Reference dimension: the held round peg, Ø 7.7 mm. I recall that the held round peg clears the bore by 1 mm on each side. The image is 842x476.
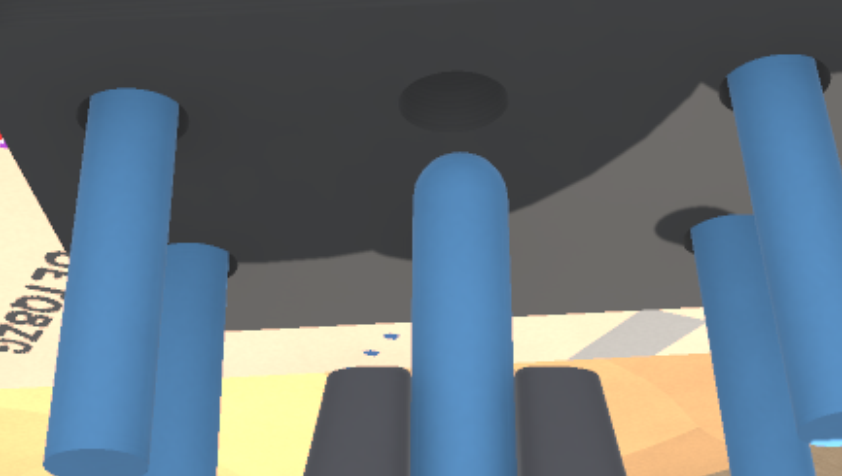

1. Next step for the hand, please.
Tilt the held round peg's back end 2 deg right, pivoting on its leading end. Shift the held round peg 3 mm away from the camera. Then guide it straight in.

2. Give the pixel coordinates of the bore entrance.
(453, 102)

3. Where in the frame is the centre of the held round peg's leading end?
(460, 159)

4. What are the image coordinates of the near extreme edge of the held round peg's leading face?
(459, 148)

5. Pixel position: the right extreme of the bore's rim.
(508, 99)

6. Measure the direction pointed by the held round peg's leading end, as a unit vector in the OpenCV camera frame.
[0.00, -0.81, 0.58]

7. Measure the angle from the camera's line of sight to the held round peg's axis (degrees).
59 deg

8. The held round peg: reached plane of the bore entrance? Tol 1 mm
No

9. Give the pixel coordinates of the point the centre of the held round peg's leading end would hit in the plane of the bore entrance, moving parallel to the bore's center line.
(455, 85)
